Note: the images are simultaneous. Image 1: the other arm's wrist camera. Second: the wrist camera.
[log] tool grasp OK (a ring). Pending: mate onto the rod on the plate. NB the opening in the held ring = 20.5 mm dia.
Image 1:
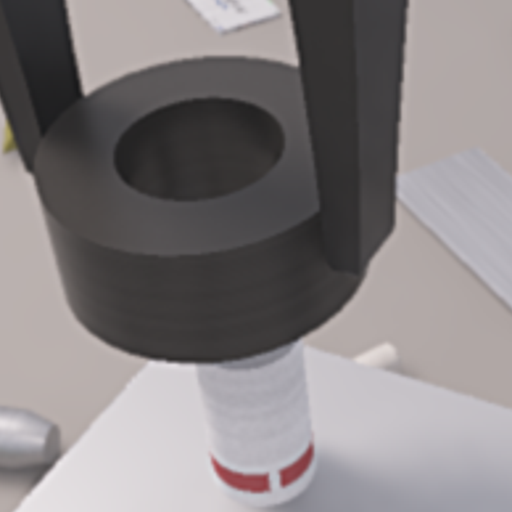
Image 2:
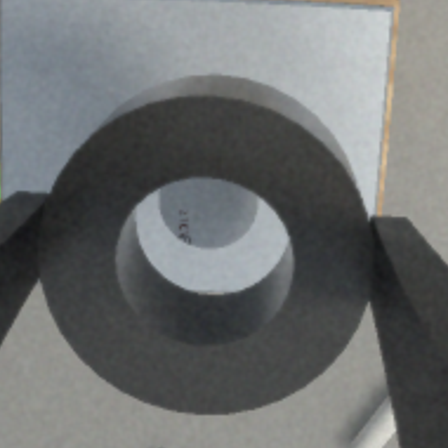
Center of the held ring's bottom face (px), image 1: x=217, y=255
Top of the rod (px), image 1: x=246, y=332
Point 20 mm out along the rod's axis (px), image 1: x=229, y=210
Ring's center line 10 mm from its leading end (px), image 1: x=207, y=193
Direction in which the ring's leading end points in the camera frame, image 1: [0.05, 0.76, 0.65]
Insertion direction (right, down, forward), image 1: [0.04, 0.79, 0.62]
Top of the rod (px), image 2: x=208, y=202
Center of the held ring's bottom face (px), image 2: x=213, y=221
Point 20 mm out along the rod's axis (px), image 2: x=199, y=251
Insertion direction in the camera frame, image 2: [-0.02, -0.32, 0.95]
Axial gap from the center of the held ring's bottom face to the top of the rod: 13.9 mm
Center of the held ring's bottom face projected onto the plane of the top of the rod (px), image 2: x=218, y=190
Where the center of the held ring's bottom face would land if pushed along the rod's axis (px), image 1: x=230, y=338

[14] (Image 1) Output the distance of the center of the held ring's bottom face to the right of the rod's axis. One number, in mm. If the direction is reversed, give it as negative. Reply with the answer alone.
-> -2.2

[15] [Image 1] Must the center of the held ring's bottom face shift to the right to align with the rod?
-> Yes

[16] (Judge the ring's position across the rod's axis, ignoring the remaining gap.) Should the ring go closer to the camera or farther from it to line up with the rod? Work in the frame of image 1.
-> Farther

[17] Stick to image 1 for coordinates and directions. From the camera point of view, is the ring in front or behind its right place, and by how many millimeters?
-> In front, 0.7 mm

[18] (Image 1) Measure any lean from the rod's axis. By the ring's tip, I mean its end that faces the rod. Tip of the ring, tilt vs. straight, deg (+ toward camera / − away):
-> -2°

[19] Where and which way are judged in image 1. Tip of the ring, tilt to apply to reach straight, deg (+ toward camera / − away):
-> 2°

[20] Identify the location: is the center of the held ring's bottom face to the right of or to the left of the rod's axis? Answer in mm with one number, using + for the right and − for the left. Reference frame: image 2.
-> 1.1

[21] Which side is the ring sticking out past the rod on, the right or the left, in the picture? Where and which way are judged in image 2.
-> right
